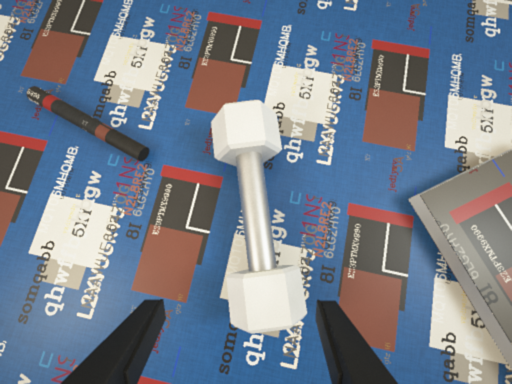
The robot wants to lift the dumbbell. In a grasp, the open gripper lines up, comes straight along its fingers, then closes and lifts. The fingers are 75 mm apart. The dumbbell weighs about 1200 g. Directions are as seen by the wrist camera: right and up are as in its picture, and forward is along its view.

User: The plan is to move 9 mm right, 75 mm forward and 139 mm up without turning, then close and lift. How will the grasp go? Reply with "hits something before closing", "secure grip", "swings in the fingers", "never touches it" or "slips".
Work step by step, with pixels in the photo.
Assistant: Open fingertips: [209, 87] and [306, 87]
Their height above the table: 73 mm
Way in: clear.
Between the pads: nothing. They close 33 mm to the side of it.
Answer: never touches it
